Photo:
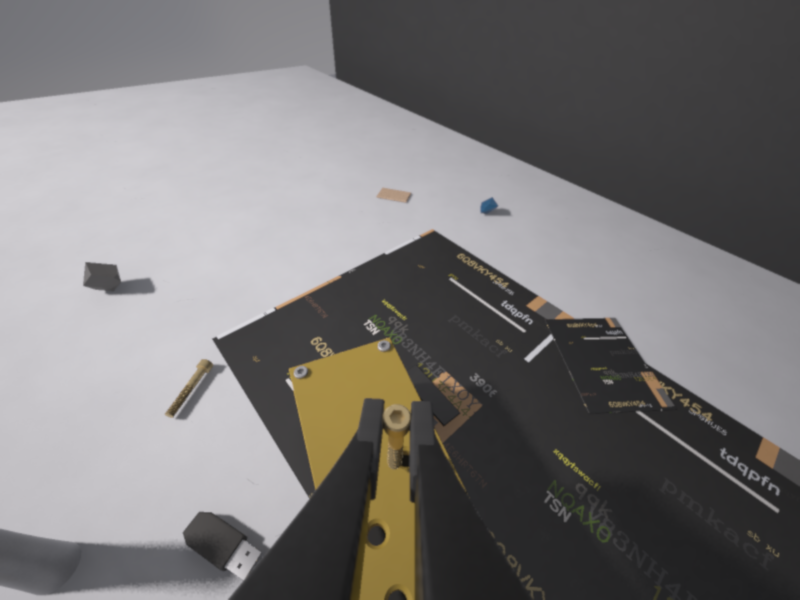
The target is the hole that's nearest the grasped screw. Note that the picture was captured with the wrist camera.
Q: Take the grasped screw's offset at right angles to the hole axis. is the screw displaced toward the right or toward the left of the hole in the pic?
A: toward the left
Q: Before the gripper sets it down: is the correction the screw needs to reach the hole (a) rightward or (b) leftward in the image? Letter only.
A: a
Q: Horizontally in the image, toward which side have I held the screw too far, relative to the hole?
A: The left.
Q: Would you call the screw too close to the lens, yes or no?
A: Yes
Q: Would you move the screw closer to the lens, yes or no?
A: No
